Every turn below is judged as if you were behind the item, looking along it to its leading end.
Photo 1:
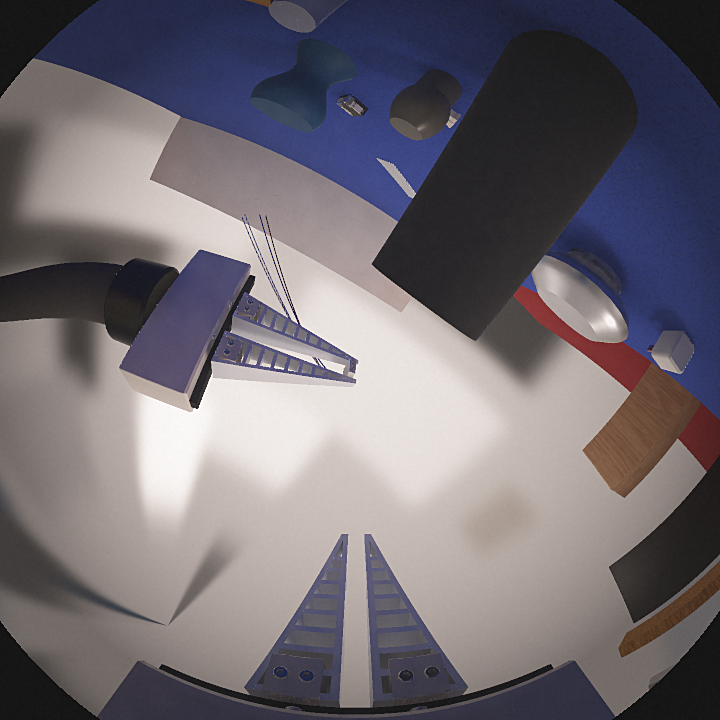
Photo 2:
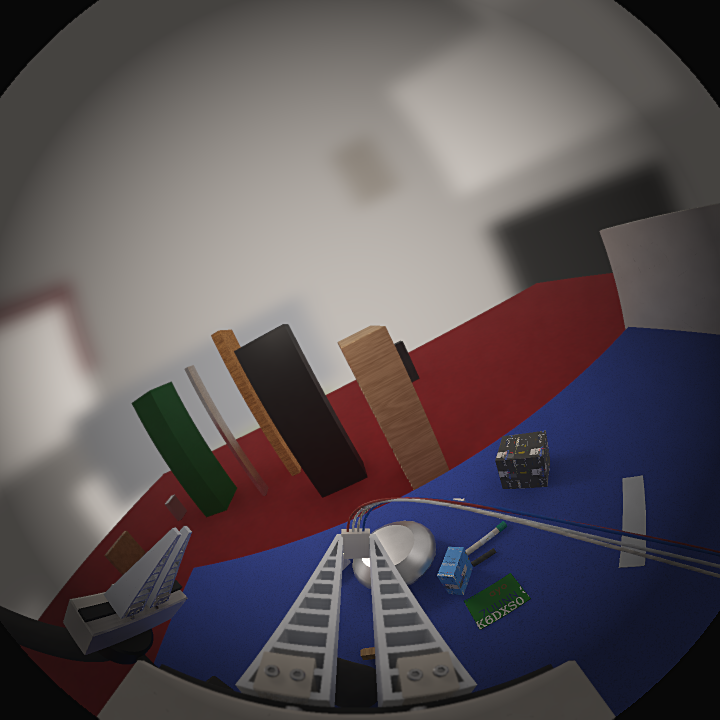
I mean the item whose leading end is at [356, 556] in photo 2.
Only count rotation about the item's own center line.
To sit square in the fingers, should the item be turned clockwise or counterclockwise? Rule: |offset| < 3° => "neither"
neither
